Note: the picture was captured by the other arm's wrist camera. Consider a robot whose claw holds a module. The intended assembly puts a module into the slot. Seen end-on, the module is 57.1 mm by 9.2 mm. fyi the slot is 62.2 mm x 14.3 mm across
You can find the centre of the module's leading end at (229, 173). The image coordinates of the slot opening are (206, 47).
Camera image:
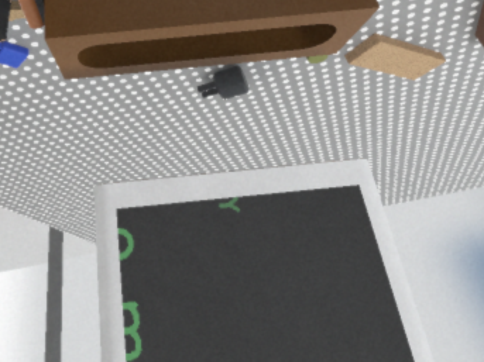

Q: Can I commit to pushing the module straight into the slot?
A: Yes. It's lined up and straight, so guide it straight in.
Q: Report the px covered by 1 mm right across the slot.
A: 4.2
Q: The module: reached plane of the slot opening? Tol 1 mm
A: No
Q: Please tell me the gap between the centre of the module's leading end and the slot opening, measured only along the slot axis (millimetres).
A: 29.4 mm
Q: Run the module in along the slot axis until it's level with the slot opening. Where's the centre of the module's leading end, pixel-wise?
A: (206, 47)
